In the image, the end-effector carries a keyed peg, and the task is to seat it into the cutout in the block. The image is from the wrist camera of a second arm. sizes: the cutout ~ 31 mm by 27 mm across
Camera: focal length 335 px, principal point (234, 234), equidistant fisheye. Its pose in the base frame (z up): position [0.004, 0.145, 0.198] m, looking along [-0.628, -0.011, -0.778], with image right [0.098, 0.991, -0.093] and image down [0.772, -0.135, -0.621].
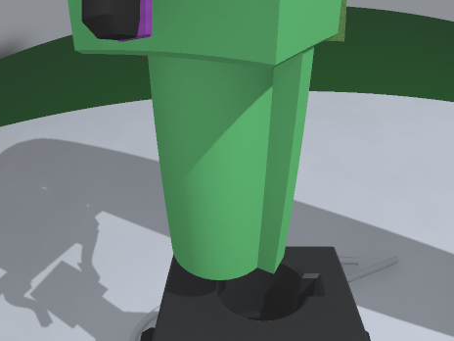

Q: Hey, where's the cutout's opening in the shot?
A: (261, 284)
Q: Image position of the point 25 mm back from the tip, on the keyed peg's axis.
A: (218, 163)
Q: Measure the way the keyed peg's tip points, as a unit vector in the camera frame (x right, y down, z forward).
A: [-0.02, 0.72, 0.69]
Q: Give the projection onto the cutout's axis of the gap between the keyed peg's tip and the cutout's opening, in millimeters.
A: 15 mm
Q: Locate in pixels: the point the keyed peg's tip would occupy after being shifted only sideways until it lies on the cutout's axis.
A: (265, 243)
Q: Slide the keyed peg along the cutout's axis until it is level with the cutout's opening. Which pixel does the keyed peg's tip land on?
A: (221, 286)
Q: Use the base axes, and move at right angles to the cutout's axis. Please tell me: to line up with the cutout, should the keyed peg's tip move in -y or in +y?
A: +y
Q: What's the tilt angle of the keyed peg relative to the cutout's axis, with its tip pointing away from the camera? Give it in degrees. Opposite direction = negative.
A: +11
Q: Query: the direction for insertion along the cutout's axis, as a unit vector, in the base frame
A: [0.30, -0.13, -0.94]
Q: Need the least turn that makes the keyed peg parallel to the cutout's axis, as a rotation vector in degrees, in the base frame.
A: [-1, -11, 1]
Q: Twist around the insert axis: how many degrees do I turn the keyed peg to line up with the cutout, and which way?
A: 27°, counterclockwise
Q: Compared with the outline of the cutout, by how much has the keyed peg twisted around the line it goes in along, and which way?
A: Clockwise, 27°.
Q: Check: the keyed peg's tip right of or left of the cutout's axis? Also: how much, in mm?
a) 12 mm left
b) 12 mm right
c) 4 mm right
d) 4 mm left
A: a
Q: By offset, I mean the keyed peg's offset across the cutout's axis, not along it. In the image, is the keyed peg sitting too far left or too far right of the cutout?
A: Left
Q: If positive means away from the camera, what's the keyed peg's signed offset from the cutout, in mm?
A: -1 mm
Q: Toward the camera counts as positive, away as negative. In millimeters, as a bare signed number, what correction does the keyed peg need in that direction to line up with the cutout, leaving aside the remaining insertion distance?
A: -1
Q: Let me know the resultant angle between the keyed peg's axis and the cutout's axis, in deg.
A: 11°
